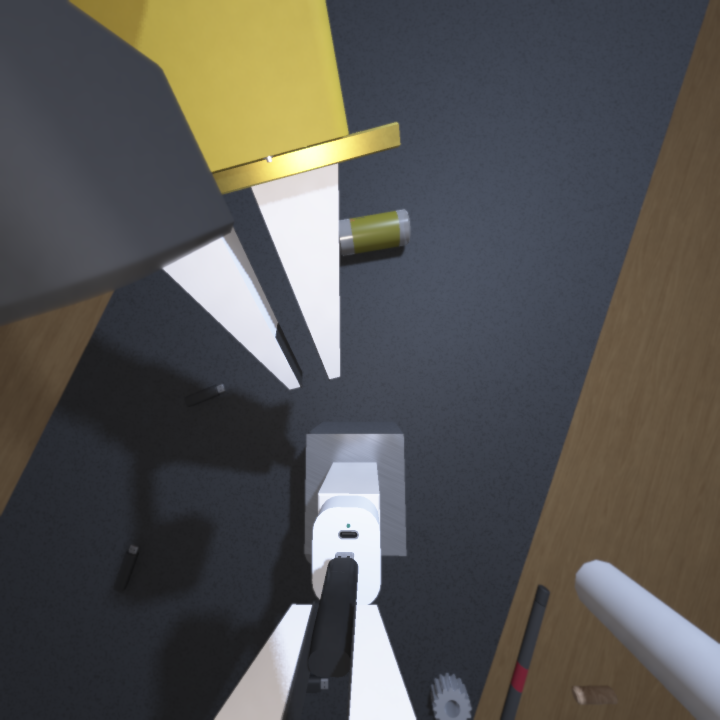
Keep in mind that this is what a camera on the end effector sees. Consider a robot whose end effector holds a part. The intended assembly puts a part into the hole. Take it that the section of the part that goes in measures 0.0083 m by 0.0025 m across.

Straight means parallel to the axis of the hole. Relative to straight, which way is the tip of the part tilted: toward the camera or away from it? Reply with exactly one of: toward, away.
toward
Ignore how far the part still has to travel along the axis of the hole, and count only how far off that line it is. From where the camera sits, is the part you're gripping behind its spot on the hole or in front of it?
Behind
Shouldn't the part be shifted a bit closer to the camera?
Yes
